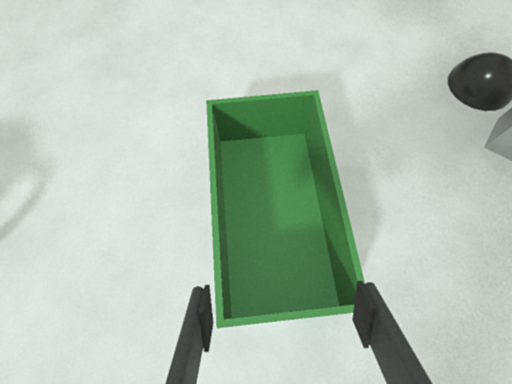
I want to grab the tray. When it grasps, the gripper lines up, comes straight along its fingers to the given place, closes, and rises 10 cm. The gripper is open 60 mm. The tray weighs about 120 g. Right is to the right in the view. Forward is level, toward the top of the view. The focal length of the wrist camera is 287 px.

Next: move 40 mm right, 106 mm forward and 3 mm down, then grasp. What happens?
The fingers miss it, and close on air.

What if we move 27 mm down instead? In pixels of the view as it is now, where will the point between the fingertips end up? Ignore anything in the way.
(279, 304)

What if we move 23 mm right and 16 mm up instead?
(349, 300)

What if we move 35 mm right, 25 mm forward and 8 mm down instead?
(352, 247)

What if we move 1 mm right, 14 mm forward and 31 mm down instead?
(280, 276)

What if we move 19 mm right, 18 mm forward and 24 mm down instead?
(314, 267)

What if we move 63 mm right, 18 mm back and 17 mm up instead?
(475, 356)
